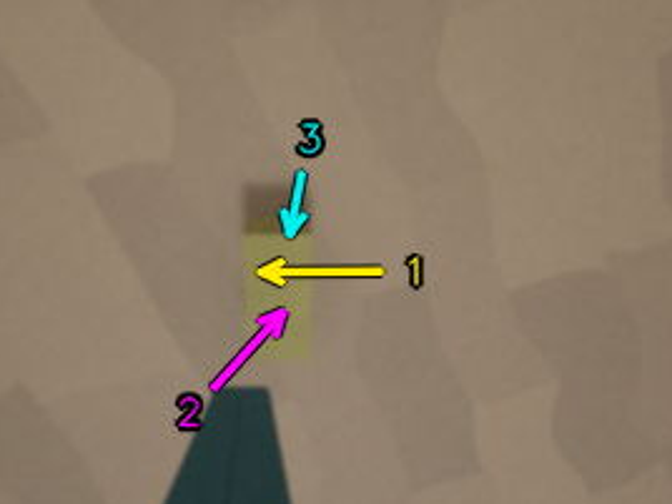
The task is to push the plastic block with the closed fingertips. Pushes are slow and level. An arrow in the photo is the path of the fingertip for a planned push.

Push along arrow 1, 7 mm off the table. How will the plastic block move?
It slides, and turns counterclockwise by about 40° (seen from above).
